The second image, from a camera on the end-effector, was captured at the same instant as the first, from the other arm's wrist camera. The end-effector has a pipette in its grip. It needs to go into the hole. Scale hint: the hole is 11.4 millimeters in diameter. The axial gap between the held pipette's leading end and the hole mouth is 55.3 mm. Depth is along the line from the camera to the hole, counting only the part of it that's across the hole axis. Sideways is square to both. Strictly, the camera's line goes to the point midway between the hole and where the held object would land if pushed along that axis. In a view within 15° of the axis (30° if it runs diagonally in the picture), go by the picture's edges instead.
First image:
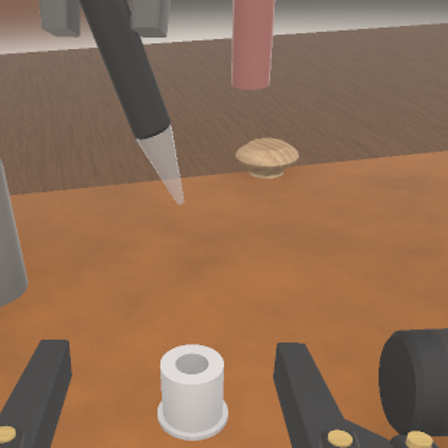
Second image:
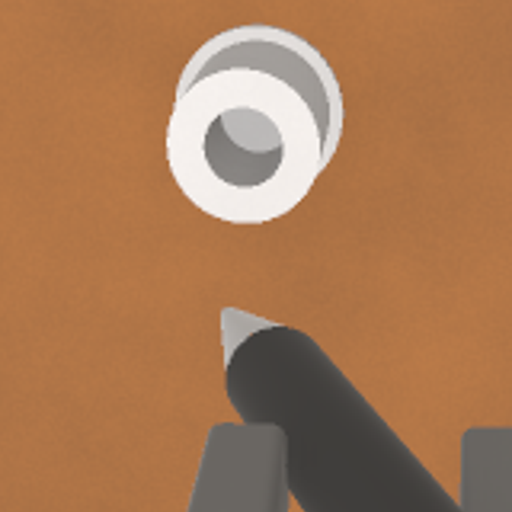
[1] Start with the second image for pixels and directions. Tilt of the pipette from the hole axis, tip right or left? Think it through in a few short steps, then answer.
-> Tip at (229, 315)
50 mm back along its center line: (349, 472)
If it were straight, that would be at (167, 490)
The difference has a component of 162.1 px right
At about 10.91 px/mm, that's 162.1 / 10.91 = 14.9 mm
Its rear end leans asin(14.9 / 50) = 17° that way, so its tip points left
=> left
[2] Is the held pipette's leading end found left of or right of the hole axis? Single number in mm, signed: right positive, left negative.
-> 6.2
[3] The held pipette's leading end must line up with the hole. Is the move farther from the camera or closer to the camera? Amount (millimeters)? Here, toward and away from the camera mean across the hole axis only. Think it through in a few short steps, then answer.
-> The second image: tip at (229, 315), hole at (243, 147)
The first image: tip at (180, 203), hole at (191, 363)
Let g be the gap along the axis, d the offset away from the second image's camera, and s the offset to the right in the second image
s ≈ 6.2 mm
In the second image it looks 18.0 mm out along the axis: 0.25 g + 0.97 d - 0.05 s = 18.0
In the first image it looks 47.5 mm out along the axis: 0.78 g + 0.52 d + 0.35 s = 47.5
Solving: g = 55.0 mm, d = 4.7 mm
=> closer, 4.7 mm
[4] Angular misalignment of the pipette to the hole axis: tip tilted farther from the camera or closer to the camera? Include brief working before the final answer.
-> Tip at (229, 315)
50 mm back along its center line: (349, 472)
If it were straight, that would be at (167, 490)
The difference has a component of 72.3 px closer to the camera
At about 9.95 px/mm, that's 72.3 / 9.95 = 7.3 mm
Its rear end leans asin(7.3 / 50) = 8° that way, so its tip points farther from the camera
=> farther
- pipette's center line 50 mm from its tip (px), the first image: (110, 21)
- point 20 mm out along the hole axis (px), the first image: (191, 315)
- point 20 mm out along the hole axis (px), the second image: (227, 182)
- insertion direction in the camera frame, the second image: [0.04, -0.45, 0.89]
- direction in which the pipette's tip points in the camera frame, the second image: [-0.29, -0.42, 0.86]
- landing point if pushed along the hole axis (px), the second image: (272, 193)
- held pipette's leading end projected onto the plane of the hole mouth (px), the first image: (184, 351)
